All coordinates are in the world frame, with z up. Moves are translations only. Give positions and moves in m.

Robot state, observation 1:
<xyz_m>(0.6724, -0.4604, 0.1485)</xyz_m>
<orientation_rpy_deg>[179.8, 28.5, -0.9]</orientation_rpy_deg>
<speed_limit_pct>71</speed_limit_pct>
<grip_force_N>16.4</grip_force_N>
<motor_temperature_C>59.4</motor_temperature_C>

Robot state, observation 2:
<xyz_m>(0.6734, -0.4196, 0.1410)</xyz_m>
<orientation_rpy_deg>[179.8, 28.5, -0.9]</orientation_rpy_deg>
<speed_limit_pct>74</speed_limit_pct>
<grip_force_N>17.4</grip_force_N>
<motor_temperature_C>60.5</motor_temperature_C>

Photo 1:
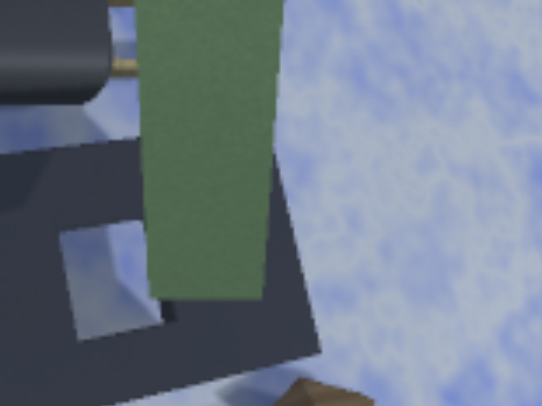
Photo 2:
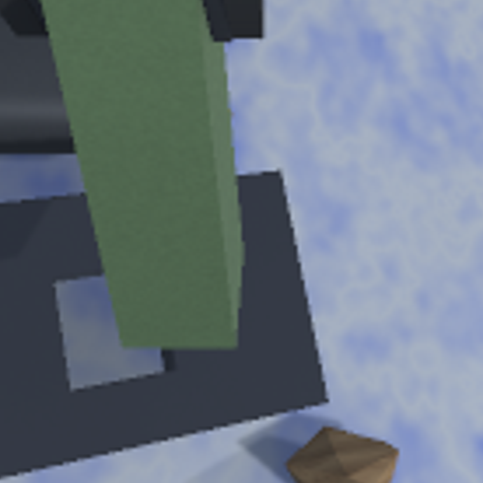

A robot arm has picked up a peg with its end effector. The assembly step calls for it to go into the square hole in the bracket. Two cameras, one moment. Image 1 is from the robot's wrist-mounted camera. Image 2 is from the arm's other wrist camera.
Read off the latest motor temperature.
60.5 C
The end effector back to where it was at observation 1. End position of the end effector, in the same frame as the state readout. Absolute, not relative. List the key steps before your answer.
Now at (0.6734, -0.4196, 0.1410)
Move by (-0.0010, -0.0408, 0.0075)
x: 0.6734 - 0.0010 = 0.6724
y: -0.4196 - 0.0408 = -0.4604
z: 0.1410 + 0.0075 = 0.1485
Final answer: (0.6724, -0.4604, 0.1485)
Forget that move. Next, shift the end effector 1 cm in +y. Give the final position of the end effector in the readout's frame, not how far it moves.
(0.6734, -0.4096, 0.1410)
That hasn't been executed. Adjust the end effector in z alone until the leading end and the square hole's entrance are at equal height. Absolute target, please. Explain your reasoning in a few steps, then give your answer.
Now at (0.6734, -0.4196, 0.1410)
Move by (0.0000, 0.0000, -0.0243)
x: 0.6734 + 0.0000 = 0.6734
y: -0.4196 + 0.0000 = -0.4196
z: 0.1410 - 0.0243 = 0.1167
Final answer: (0.6734, -0.4196, 0.1167)
